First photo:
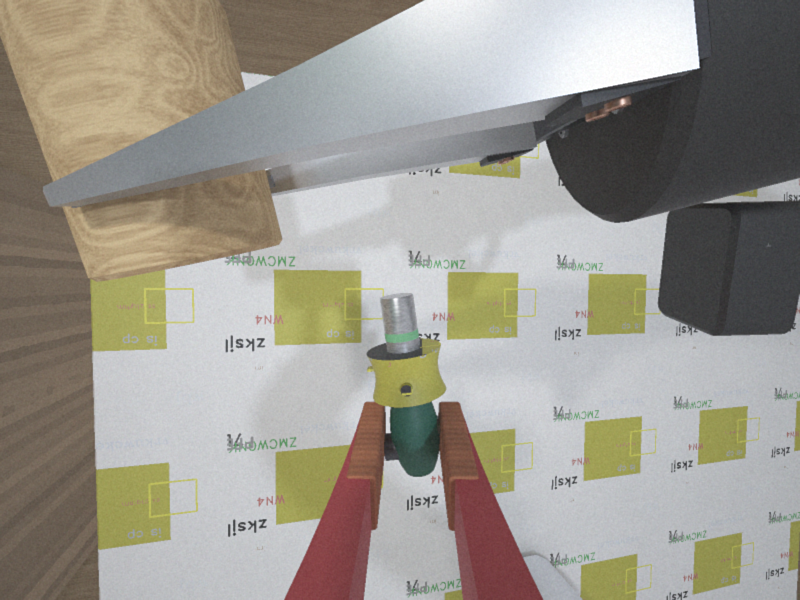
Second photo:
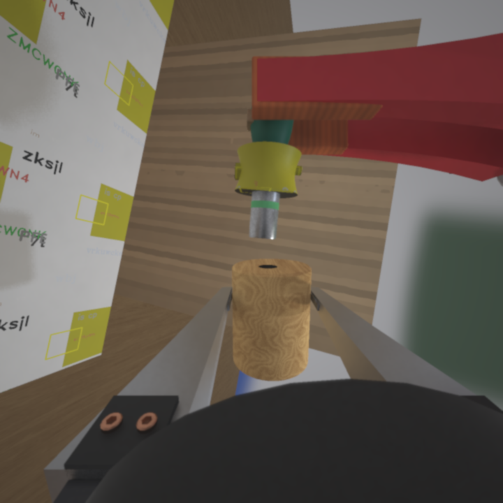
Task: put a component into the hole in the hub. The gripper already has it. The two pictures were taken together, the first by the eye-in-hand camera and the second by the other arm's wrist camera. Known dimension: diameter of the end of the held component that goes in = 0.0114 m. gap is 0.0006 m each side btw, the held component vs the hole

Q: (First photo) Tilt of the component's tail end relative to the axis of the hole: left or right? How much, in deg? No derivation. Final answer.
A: Left, 4 degrees
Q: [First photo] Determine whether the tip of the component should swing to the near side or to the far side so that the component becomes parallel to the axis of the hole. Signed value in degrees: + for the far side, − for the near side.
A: -3
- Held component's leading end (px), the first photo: (396, 295)
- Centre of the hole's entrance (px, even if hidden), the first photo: (213, 257)
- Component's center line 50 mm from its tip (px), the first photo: (415, 435)
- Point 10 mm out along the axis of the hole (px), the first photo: (222, 288)
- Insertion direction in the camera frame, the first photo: [-0.18, -0.96, -0.21]
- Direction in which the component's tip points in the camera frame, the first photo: [-0.13, -0.98, -0.14]
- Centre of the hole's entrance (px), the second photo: (267, 266)
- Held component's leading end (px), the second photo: (262, 238)
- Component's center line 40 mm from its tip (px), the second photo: (270, 137)
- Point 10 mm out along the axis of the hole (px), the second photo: (268, 251)
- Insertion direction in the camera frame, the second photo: [0.00, 0.99, 0.15]
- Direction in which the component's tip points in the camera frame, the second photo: [-0.08, 0.99, 0.10]
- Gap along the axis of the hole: 24 mm
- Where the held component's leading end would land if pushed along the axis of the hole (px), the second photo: (262, 292)
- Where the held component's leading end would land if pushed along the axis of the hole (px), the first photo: (382, 224)
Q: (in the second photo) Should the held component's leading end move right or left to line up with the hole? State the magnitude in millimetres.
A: Right, 3 mm
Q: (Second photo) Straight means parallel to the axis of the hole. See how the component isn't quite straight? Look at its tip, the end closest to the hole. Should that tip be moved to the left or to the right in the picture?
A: Right
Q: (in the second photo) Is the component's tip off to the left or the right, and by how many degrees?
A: The left, 4°
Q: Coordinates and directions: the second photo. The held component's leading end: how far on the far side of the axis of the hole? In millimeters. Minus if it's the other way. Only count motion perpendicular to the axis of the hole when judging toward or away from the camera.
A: -54
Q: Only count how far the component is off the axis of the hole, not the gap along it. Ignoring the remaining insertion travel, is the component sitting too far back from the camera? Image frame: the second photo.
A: No.
